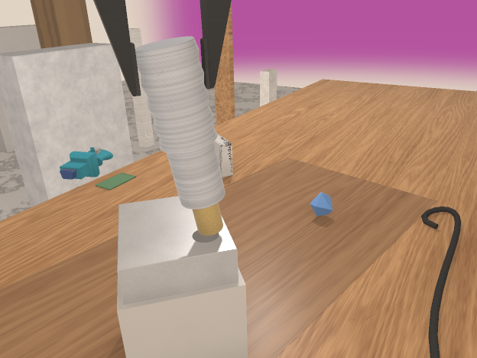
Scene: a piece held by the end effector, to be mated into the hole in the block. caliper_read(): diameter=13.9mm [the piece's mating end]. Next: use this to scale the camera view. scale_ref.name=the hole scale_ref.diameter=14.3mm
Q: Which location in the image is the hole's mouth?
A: (205, 235)
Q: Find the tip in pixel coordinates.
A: (210, 228)
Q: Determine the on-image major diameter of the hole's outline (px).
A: 27 px
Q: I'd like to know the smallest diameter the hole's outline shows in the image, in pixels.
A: 14 px
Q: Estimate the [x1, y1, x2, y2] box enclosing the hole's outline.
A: [192, 228, 218, 242]
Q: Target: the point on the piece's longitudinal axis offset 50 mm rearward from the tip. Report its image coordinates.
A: (189, 142)
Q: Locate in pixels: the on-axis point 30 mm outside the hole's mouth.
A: (202, 184)
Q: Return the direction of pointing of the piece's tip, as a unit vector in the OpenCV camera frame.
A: [0.17, 0.87, 0.46]
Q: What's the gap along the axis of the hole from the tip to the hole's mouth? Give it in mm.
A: 3.5 mm
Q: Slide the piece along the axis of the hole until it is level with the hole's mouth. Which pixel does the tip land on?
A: (211, 233)
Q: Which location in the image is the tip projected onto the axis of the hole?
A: (205, 229)
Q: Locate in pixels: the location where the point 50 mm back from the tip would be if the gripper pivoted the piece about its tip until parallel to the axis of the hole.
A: (205, 138)
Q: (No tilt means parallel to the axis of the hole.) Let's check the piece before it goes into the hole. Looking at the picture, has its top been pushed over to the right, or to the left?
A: Left
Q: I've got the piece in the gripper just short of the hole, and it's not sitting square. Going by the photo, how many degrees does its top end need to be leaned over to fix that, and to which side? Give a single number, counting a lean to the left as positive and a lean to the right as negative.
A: -9°
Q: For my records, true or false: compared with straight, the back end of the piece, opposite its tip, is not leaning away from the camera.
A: True
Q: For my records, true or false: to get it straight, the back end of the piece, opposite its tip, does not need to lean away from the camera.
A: False
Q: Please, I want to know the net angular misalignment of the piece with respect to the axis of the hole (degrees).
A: 9°
